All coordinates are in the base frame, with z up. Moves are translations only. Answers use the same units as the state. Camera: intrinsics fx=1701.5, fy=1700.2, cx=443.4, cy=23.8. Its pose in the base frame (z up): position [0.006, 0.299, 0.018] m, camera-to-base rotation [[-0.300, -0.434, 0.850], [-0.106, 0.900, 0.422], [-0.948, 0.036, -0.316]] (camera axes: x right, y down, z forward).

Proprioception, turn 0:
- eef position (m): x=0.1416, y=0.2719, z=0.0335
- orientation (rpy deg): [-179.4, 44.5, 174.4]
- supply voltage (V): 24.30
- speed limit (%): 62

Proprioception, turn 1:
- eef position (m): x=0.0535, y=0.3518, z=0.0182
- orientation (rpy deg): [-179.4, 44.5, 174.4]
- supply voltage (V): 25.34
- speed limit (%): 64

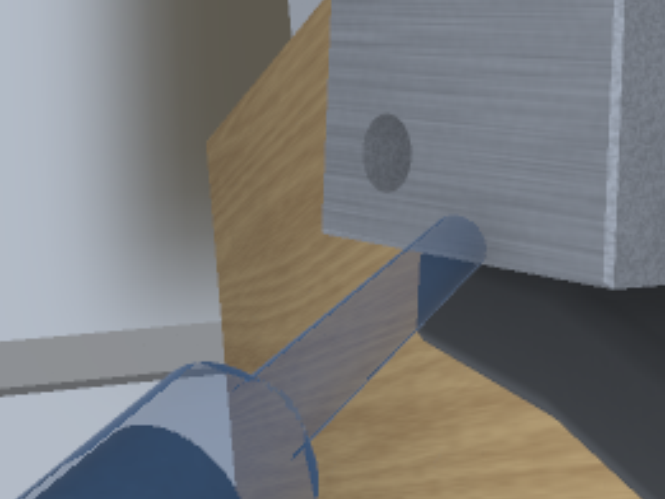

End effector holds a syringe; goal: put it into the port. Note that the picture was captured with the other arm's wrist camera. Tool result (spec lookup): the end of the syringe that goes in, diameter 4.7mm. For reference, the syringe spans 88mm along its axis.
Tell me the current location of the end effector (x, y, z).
x=0.0535, y=0.3518, z=0.0182
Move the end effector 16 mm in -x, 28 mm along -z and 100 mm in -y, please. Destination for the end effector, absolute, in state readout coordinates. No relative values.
x=0.0375, y=0.2518, z=-0.0098
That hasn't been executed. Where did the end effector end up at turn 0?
x=0.1416, y=0.2719, z=0.0335
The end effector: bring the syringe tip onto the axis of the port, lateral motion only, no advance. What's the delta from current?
x=0.0098, y=-0.0009, z=0.0029
